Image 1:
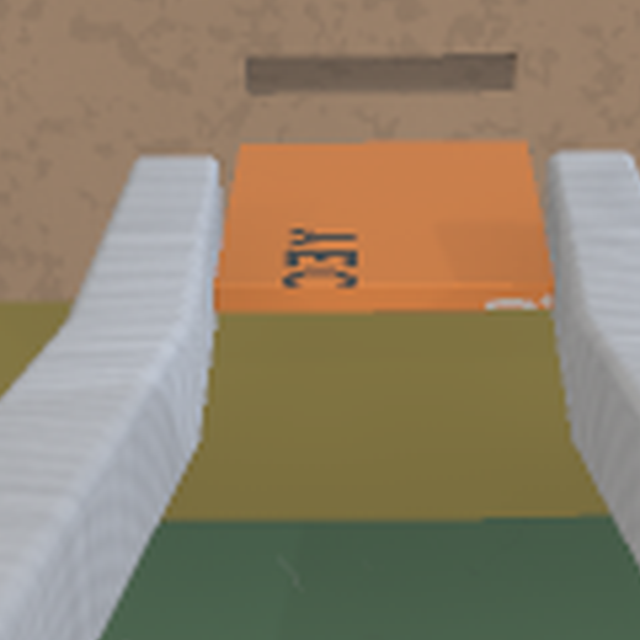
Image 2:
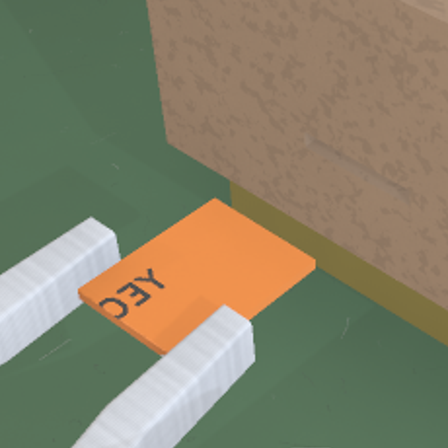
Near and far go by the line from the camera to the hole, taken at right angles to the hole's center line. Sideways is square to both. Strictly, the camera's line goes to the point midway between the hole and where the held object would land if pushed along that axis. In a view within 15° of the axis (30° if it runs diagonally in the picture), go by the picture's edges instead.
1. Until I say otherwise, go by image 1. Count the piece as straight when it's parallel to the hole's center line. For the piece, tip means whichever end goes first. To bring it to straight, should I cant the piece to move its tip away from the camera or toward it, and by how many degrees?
Tip toward the camera, 5.8°
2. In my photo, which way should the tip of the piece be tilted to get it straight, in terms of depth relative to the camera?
Toward the camera
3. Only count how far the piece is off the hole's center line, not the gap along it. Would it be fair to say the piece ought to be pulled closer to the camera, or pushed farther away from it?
pushed
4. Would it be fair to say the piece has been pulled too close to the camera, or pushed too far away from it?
pulled
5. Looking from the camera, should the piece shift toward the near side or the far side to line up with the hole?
Far side
